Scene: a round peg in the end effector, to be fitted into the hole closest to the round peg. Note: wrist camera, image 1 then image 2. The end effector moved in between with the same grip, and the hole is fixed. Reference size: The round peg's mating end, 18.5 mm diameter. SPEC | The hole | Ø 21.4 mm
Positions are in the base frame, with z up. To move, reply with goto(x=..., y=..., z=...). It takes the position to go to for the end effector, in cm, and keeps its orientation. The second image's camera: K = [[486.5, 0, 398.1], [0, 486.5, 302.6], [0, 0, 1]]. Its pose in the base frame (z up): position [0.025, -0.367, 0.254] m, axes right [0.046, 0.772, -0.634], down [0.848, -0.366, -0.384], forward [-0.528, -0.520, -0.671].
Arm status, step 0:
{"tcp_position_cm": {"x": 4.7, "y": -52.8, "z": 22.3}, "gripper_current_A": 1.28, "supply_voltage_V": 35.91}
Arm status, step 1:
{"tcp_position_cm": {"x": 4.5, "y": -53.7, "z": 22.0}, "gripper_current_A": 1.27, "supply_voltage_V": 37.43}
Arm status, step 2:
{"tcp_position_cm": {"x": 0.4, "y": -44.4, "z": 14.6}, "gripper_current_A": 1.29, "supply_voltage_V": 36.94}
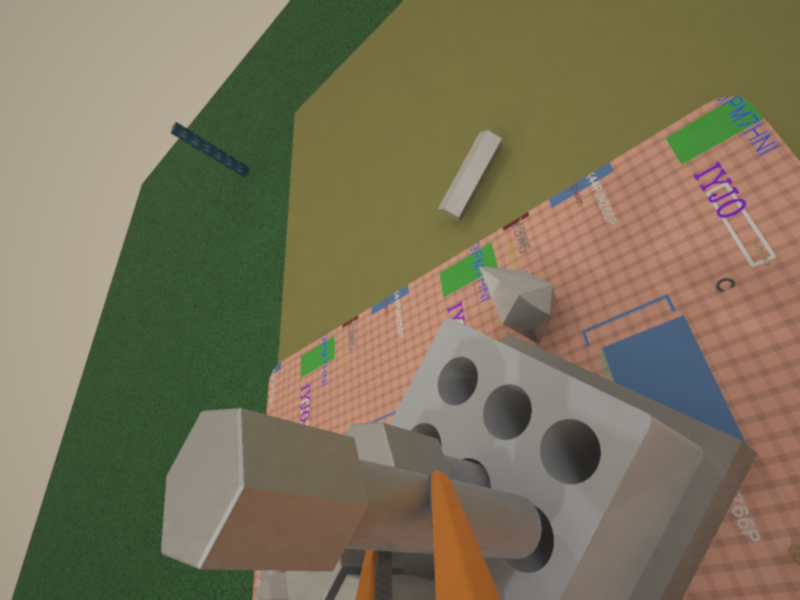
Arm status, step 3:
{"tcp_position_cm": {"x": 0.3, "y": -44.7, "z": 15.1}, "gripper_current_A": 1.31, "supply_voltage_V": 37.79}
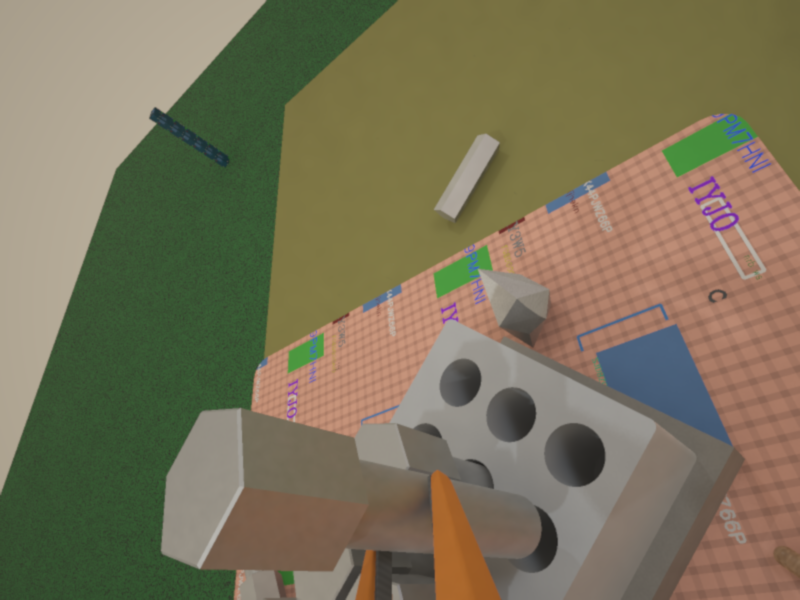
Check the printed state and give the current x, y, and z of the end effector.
{"x": 0.3, "y": -44.7, "z": 15.1}

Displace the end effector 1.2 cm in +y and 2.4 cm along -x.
goto(x=-2.1, y=-43.5, z=15.1)
